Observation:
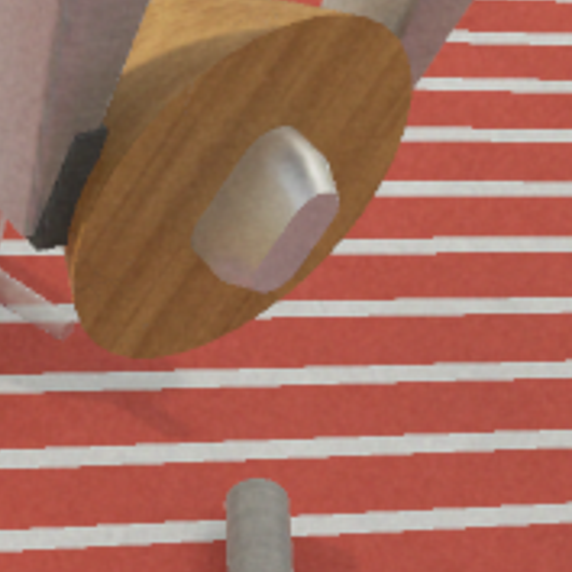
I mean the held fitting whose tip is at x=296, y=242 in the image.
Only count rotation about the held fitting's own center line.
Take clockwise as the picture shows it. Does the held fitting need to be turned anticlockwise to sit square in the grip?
Yes
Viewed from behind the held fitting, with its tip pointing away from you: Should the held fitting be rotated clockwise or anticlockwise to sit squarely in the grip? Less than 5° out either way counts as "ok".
Clockwise
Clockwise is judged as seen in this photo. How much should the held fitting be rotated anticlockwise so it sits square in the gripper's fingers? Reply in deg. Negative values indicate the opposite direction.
20
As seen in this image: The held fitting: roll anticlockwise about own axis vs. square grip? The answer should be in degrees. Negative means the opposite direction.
-20
